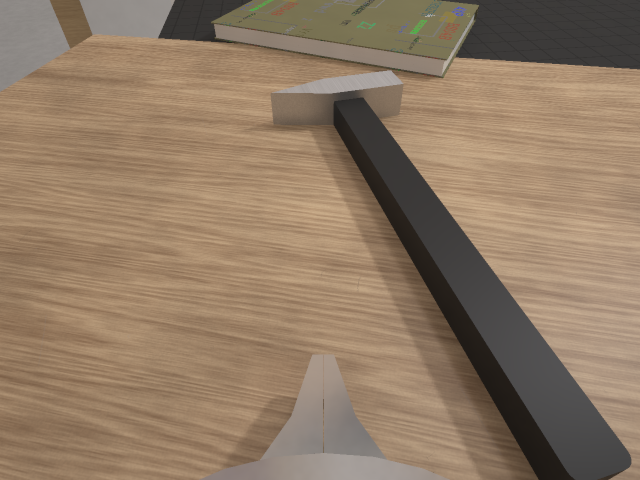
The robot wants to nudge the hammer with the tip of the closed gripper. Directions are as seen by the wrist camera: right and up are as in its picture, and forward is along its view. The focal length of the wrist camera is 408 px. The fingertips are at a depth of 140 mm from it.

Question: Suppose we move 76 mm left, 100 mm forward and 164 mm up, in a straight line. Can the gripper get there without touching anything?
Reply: Yes

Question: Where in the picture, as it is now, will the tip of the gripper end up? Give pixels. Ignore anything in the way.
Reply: (192, 34)

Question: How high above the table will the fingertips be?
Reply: 57 mm
